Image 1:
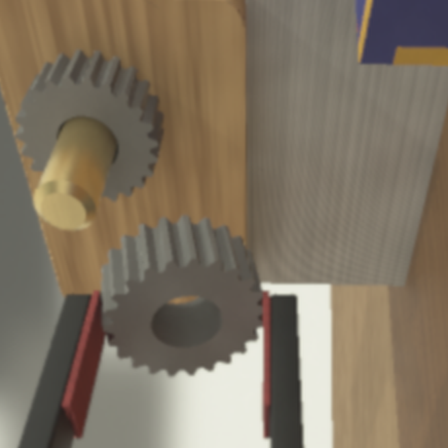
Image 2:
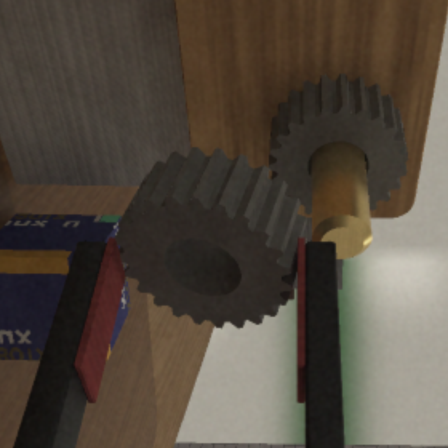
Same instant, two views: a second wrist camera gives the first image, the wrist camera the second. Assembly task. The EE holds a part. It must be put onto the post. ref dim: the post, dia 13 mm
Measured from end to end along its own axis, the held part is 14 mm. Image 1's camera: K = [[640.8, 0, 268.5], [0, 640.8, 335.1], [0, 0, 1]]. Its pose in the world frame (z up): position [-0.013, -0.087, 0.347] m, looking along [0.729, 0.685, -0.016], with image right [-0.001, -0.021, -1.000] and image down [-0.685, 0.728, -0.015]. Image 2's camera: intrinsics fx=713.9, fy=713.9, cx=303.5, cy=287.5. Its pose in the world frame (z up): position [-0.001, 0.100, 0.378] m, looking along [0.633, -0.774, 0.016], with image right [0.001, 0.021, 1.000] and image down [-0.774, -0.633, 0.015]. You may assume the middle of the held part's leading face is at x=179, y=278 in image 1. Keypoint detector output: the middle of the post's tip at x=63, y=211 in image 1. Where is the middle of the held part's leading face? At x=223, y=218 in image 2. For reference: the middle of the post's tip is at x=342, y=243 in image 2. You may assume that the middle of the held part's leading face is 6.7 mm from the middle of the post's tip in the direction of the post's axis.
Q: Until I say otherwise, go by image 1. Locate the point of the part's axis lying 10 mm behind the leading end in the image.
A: x=185, y=310
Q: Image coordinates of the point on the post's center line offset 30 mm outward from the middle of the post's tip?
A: x=26, y=311
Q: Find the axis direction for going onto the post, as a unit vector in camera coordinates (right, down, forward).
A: [0.00, -0.73, 0.68]
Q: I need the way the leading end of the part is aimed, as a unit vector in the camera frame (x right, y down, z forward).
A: [-0.21, -0.71, 0.67]
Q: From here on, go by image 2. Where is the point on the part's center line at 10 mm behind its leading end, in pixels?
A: x=208, y=253
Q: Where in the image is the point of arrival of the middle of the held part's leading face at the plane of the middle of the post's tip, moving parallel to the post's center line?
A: x=226, y=196
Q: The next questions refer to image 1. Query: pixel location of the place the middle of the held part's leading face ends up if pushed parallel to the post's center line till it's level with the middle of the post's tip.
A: x=182, y=258
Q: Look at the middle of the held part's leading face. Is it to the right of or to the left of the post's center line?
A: Right
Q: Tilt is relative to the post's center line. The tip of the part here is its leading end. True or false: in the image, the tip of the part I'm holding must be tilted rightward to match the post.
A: True
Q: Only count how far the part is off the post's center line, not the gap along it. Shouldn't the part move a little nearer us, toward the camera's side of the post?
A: Yes
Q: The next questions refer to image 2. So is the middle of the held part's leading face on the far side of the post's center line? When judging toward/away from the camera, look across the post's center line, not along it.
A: No
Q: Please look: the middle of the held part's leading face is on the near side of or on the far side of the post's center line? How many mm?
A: Near side, 12 mm
